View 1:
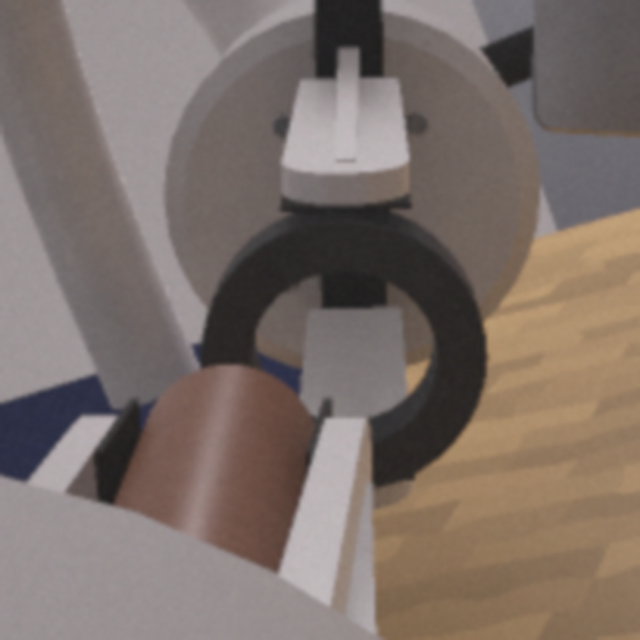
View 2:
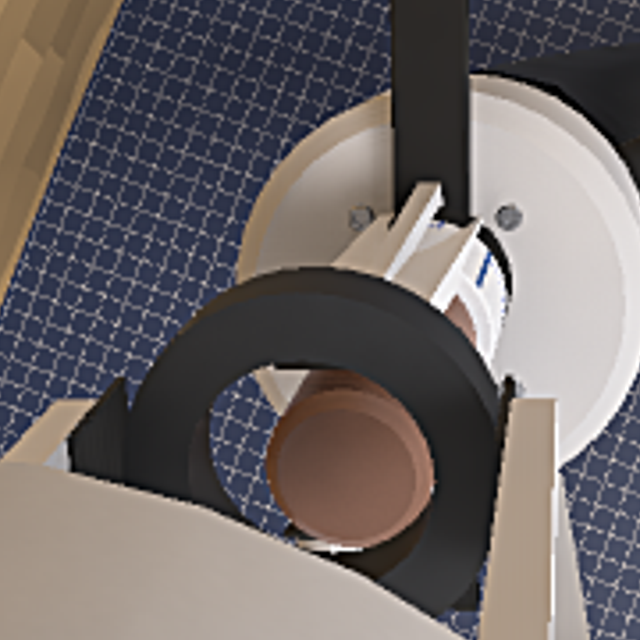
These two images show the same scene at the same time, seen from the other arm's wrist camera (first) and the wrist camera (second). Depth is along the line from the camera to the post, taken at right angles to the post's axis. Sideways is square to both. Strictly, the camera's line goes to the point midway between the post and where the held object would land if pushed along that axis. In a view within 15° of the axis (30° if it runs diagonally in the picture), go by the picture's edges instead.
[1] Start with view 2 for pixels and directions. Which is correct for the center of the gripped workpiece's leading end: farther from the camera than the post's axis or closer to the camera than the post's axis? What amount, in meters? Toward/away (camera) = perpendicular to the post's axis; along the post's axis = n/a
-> closer, 0.0140 m
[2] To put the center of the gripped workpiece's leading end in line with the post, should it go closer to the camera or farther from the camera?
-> farther
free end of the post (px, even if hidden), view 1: [232, 444]
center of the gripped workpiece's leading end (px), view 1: [343, 361]
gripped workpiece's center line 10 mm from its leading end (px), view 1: [344, 339]
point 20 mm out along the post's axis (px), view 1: [243, 393]
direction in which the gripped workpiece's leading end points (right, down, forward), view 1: [0.08, 0.36, -0.93]
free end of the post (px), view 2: [346, 476]
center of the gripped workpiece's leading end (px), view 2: [325, 444]
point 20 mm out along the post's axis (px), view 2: [317, 540]
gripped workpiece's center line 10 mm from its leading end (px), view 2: [310, 478]
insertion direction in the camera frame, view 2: [0.04, -0.33, 0.94]
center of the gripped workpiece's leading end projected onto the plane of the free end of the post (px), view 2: [361, 372]
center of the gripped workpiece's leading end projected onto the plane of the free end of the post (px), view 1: [342, 420]
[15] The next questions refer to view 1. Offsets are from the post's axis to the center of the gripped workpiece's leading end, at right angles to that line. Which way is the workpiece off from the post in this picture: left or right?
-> right
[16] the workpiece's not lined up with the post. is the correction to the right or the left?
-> to the left
